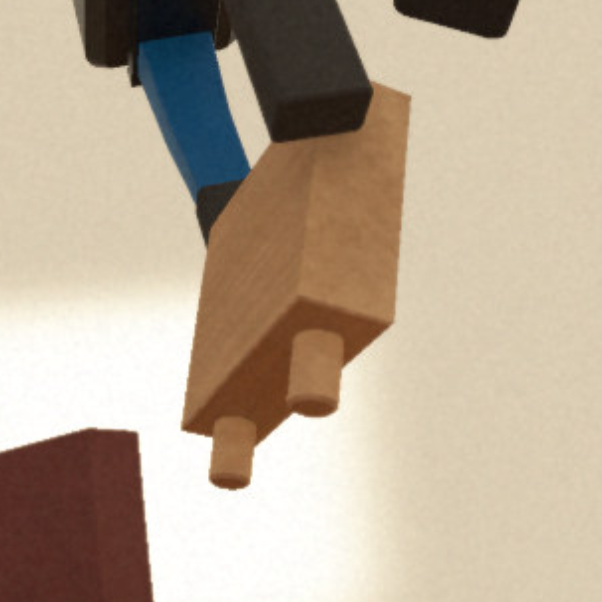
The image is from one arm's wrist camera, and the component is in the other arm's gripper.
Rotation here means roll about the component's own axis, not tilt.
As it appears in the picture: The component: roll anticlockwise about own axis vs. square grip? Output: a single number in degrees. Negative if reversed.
-16

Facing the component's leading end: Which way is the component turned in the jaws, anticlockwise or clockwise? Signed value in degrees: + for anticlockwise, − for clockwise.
-16

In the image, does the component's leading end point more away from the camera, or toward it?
Toward
